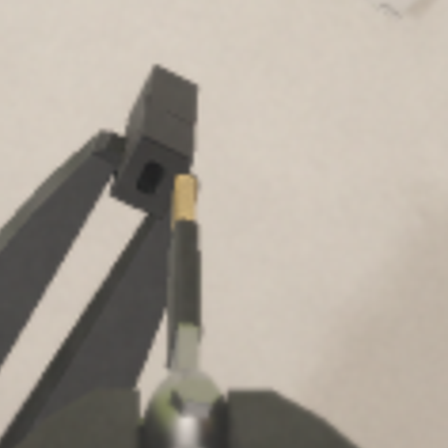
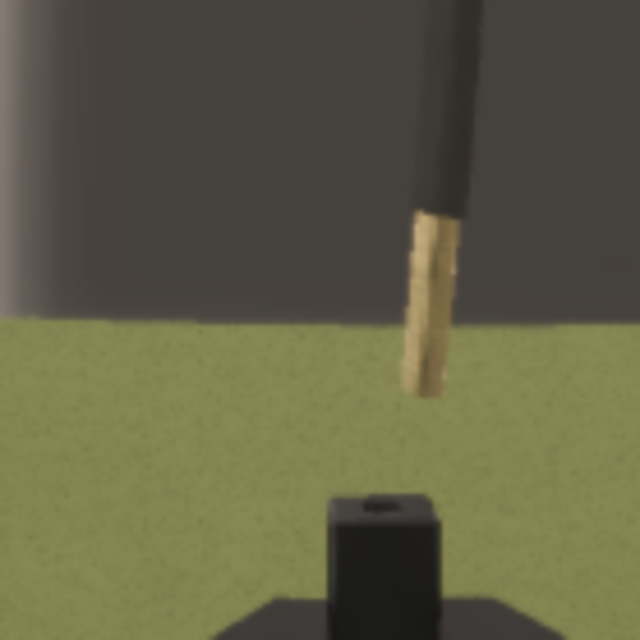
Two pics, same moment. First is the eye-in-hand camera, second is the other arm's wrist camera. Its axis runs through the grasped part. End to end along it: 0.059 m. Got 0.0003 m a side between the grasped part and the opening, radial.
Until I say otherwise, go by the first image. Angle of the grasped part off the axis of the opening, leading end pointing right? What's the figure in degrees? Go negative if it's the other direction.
-2.5
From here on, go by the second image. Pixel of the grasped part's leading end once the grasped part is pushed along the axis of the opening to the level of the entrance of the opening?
(422, 496)
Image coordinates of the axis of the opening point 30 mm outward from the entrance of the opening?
(380, 126)
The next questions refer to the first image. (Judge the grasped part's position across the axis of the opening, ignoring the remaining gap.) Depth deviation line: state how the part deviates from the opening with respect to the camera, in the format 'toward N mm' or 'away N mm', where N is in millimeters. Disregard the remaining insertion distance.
toward 2.2 mm
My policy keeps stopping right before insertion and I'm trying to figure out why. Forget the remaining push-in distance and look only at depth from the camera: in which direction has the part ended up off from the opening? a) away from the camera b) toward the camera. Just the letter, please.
b
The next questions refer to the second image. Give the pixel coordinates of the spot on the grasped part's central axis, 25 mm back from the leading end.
(448, 82)
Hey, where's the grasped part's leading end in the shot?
(422, 391)
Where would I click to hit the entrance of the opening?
(382, 506)
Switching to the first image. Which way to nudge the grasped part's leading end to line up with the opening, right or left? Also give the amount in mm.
left, 4.5 mm
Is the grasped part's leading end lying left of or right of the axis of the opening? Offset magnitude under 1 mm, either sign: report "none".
right
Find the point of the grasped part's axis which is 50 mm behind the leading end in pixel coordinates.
(184, 423)
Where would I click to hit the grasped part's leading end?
(183, 188)
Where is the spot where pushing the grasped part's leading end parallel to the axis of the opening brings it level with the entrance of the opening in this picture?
(185, 167)
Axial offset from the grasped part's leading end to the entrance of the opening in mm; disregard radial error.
8.7 mm
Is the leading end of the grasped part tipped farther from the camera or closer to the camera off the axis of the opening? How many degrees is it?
closer, 6.7°
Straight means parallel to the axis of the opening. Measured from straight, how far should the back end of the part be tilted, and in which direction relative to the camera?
6.7°, toward the camera
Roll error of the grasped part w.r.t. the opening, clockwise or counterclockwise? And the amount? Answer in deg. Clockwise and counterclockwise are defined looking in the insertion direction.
Can't tell exactly from this view: somewhere between 4.0° clockwise and 27.0° counterclockwise. A closer look or another angle would help.
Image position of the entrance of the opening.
(150, 178)
